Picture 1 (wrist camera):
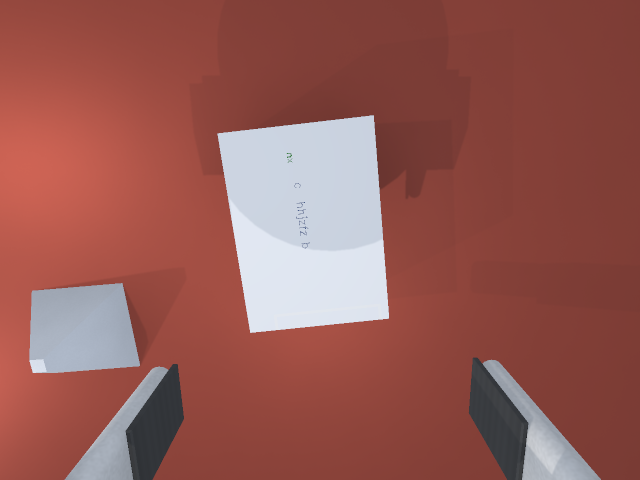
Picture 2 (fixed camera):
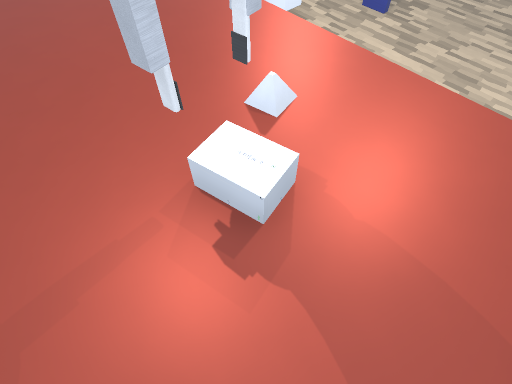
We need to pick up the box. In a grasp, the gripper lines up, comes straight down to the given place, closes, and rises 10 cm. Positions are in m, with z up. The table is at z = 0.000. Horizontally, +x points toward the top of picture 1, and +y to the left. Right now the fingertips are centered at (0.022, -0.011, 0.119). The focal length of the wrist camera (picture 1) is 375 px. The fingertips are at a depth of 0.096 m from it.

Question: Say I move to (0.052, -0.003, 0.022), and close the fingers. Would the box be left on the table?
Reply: No.
